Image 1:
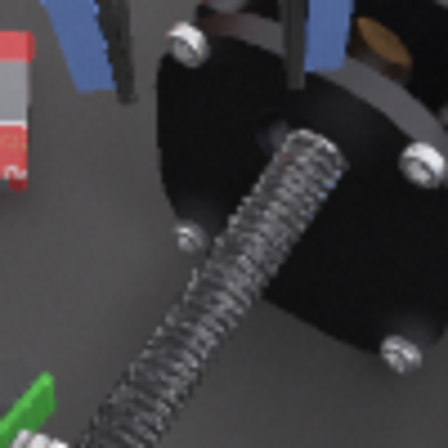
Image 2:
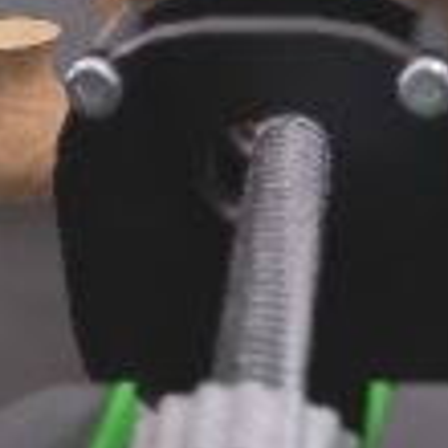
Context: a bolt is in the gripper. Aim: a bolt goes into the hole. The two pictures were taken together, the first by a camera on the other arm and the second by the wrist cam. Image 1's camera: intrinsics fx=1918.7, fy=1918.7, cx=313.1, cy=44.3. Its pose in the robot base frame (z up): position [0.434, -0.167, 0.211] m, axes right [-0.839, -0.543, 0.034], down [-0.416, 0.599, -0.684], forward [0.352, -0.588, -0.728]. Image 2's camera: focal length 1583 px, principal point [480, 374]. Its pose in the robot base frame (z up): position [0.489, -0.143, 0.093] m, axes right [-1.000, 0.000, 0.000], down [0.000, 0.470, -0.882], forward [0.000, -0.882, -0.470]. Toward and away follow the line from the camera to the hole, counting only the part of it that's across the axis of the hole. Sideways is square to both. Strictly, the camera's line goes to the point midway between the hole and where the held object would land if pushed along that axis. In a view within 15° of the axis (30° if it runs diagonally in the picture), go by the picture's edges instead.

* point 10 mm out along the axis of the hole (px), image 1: [246, 199]
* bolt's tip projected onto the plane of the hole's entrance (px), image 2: [293, 143]
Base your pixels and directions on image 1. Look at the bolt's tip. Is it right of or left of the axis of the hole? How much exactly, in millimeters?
2.7 mm right
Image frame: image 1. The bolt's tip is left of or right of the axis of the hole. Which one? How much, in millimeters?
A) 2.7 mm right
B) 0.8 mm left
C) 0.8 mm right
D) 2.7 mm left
A
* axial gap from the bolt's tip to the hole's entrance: 0.9 mm
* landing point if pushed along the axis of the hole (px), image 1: [323, 144]
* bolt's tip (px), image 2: [292, 147]
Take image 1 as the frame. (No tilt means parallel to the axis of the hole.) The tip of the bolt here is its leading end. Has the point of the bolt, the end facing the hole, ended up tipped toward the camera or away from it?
Toward the camera
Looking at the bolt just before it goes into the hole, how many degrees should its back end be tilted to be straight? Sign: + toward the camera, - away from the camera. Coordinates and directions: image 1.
+11.1°
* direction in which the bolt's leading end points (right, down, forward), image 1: [0.53, -0.74, 0.42]
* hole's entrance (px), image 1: [293, 145]
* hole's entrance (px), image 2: [253, 171]
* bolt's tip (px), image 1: [319, 149]
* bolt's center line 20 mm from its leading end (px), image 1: [226, 284]
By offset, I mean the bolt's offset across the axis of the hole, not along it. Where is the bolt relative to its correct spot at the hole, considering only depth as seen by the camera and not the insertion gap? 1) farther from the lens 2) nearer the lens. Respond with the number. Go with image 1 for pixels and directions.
2
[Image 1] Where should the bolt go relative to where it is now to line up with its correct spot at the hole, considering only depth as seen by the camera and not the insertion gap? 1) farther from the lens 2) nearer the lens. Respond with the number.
1
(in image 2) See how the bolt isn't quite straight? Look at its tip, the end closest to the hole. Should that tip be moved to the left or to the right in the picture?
Right
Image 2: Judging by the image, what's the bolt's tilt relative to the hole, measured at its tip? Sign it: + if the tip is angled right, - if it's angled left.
-5.2°
